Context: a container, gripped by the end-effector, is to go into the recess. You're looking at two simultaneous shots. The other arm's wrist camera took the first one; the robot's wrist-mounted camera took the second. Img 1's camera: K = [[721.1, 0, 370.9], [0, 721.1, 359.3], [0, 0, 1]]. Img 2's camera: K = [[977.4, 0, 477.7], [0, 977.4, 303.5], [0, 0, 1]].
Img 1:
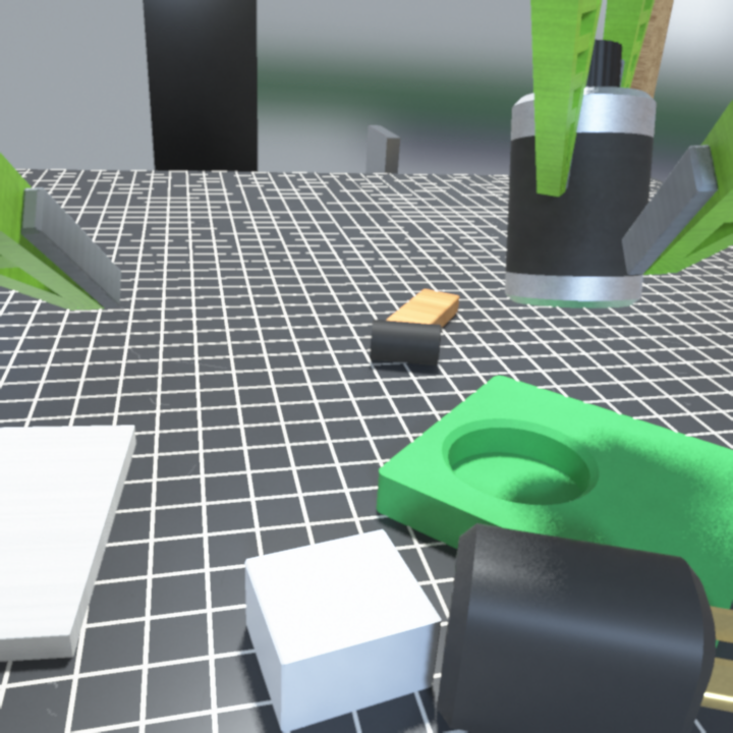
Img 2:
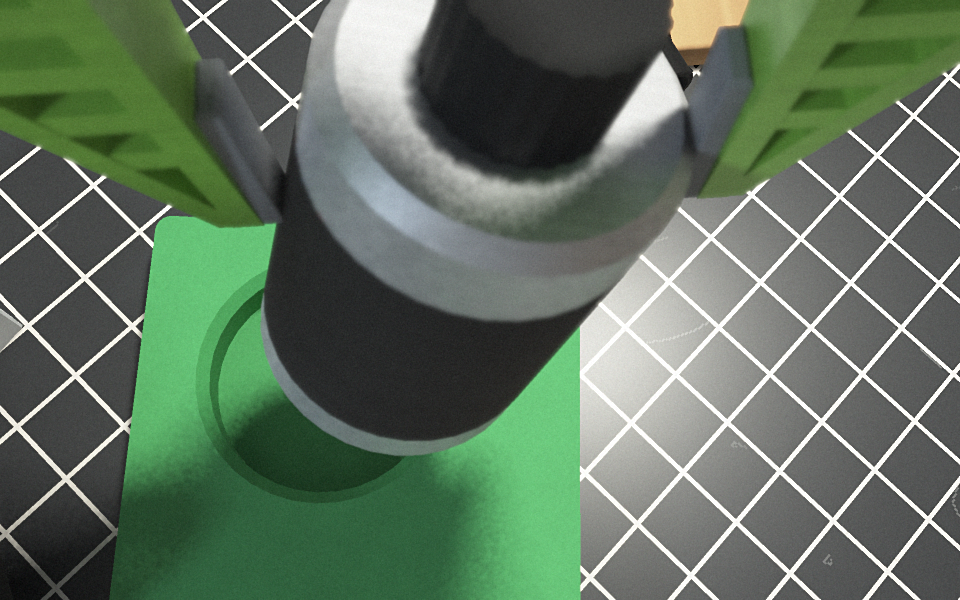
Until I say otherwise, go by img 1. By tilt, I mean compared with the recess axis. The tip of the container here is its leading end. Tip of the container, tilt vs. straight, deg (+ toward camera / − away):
14°
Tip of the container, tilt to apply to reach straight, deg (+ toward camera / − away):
-14°
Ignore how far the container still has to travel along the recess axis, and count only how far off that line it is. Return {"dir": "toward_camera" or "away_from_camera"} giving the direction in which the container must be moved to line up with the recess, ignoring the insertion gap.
{"dir": "toward_camera"}
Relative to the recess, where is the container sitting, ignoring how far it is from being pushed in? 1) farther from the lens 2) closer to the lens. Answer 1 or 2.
1
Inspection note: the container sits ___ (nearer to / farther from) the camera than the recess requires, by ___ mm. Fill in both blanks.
Farther from, 11.0 mm
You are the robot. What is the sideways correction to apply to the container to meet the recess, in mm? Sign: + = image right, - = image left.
-6.2 mm
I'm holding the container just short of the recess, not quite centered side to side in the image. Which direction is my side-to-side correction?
Leftward.
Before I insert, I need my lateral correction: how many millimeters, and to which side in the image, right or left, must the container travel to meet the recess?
6.2 mm, left
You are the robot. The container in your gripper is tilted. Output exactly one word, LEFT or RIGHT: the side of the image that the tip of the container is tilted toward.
RIGHT
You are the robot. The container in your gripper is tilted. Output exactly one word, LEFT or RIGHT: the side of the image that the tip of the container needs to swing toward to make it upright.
LEFT
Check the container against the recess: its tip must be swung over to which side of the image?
Left
